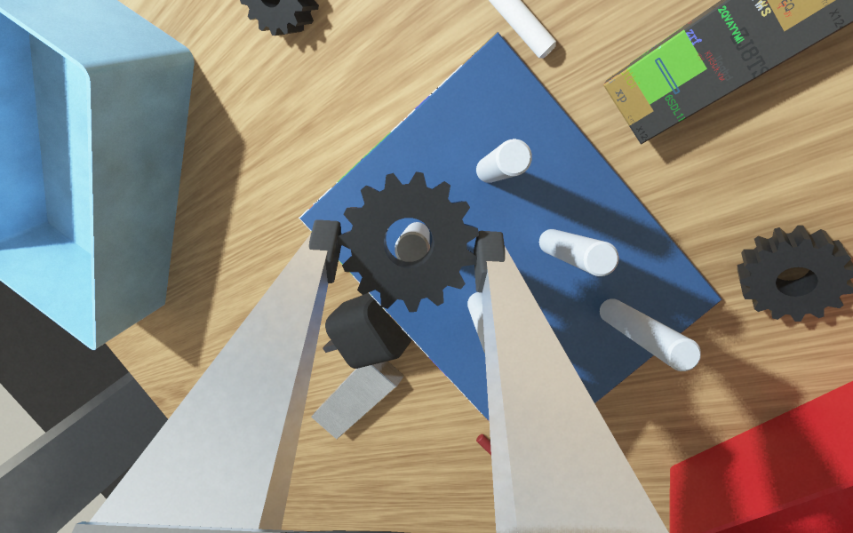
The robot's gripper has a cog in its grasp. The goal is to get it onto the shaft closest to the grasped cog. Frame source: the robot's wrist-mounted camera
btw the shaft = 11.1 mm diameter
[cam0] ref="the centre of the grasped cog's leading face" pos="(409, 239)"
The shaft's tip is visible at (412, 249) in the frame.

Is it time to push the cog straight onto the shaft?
No. Tilt the cog's tail end 2.1 deg left, pivoting on its leading end. Shift the cog 4.0 mm down in the image. Then push it straight on.
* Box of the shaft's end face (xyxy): [397, 234, 427, 264]
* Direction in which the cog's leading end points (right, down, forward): [-0.03, -0.14, 0.99]
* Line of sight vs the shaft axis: 6.3 deg
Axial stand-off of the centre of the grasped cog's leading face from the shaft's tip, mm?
Hard to tell from nearly end-on: roughly 4 to 20 mm. A side view would settle it.
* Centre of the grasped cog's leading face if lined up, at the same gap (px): (411, 252)
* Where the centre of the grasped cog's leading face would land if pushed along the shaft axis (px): (410, 236)
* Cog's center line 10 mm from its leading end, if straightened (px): (407, 242)
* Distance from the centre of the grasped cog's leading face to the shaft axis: 4.0 mm
